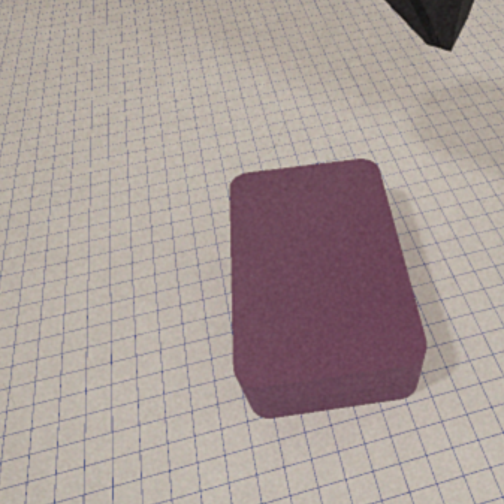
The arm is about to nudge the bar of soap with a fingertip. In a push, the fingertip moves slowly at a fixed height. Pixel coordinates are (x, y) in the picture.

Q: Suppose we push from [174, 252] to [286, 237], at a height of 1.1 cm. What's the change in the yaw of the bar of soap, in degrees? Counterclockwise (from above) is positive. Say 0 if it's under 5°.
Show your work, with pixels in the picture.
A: In the picture, it goes mostly right.
The center of mass is at [318, 277].
The push's line passes above the center of mass.
Pushing right, above the center of mass, turns it clockwise.
Answer: -20
